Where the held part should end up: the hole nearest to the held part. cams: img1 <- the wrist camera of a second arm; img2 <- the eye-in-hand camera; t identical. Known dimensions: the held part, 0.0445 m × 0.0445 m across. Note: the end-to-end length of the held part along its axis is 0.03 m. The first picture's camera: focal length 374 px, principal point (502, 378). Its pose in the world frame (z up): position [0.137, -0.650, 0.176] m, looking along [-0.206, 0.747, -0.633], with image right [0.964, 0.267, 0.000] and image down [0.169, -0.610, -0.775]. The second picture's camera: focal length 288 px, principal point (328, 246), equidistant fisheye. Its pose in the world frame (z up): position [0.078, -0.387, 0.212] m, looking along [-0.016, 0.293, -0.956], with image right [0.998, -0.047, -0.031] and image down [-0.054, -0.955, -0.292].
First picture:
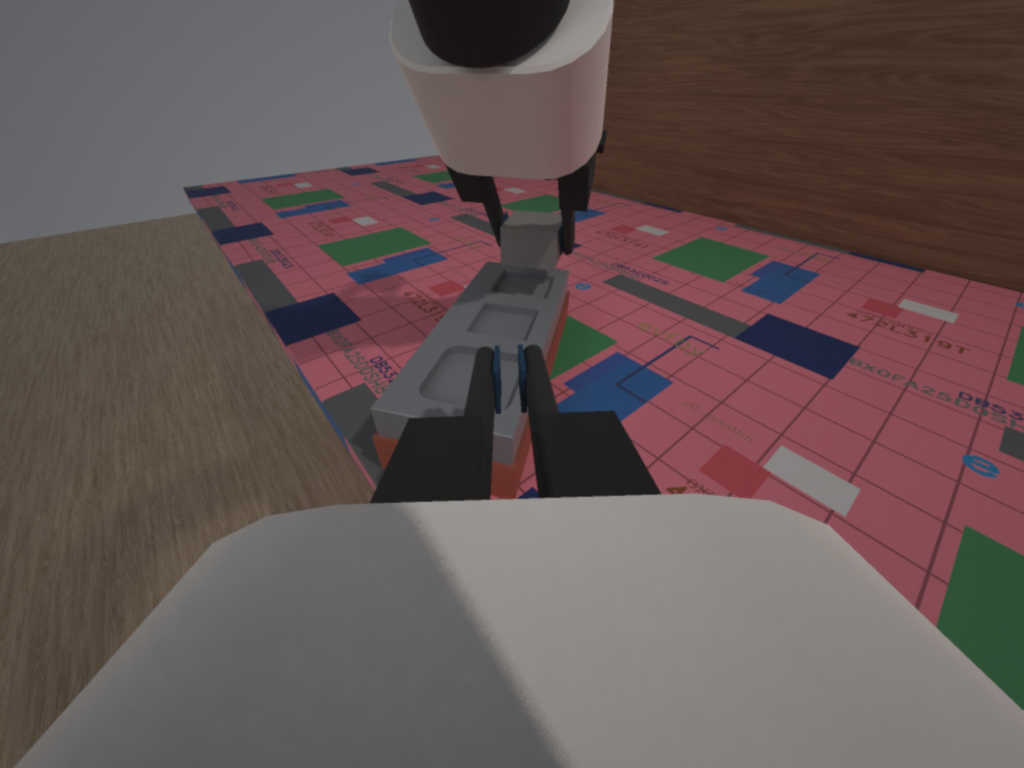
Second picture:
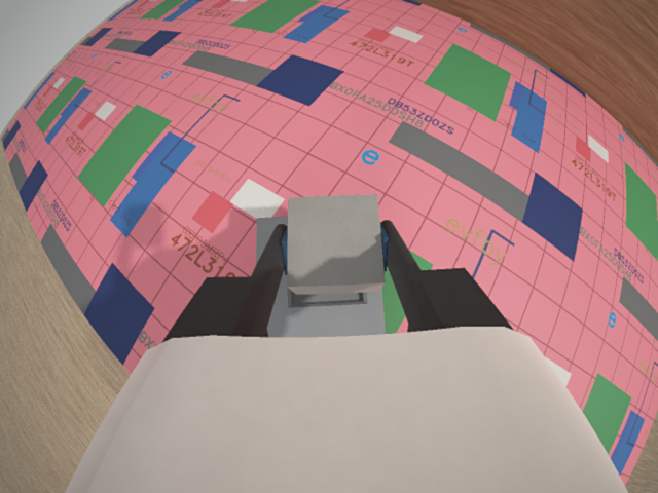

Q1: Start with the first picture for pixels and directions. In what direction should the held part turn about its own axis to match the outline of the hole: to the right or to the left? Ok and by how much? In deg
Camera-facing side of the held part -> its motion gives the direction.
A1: 1° right

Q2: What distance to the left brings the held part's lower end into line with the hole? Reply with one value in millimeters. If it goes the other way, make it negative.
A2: 6.6

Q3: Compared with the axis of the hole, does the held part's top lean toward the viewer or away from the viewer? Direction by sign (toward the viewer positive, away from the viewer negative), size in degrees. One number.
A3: 1

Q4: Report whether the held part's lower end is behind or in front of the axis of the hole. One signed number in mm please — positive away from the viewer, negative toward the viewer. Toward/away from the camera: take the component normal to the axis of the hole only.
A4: 0.6
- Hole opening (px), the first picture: (524, 282)
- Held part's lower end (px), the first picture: (533, 257)
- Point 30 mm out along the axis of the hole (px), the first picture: (525, 248)
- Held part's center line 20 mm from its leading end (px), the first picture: (534, 233)
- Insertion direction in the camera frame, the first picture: [0.00, 0.77, 0.63]
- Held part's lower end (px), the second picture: (335, 254)
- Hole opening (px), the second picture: (325, 267)
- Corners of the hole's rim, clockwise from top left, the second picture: (289, 235), (358, 231), (364, 300), (290, 304)
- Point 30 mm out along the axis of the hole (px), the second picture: (323, 254)
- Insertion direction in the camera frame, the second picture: [0.03, 0.29, 0.96]
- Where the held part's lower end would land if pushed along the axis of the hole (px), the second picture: (335, 263)
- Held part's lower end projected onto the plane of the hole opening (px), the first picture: (531, 282)
